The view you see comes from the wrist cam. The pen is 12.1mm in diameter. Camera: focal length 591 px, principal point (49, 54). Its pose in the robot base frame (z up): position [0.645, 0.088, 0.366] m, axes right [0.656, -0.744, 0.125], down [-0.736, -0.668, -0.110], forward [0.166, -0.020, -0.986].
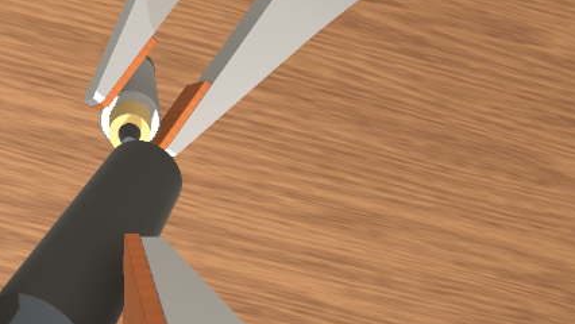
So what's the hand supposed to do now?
Swing the held pen cap's tail end 17 deg right and 6 deg towards the camera, pivoting on its leading end. Shift the held pen cap 0.32 cm left and 0.40 cm away from the camera. Then slide it straight on.
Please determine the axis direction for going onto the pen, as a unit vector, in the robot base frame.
[0.40, 0.00, -0.92]
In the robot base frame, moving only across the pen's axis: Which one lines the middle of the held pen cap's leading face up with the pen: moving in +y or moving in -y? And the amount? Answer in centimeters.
0.03 cm -y
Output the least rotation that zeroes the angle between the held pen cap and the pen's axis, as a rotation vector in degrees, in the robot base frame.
[8, 16, 3]
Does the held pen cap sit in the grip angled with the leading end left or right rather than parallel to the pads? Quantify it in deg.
24 deg right
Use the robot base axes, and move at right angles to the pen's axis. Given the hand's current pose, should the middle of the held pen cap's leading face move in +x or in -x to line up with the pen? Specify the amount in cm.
0.47 cm -x
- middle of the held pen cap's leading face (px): (143, 175)
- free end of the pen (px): (129, 143)
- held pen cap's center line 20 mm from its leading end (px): (109, 229)
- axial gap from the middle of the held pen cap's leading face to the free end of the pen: 3.03 cm
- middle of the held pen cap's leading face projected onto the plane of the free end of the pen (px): (142, 128)
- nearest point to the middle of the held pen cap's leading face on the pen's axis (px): (127, 193)
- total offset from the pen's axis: 0.51 cm
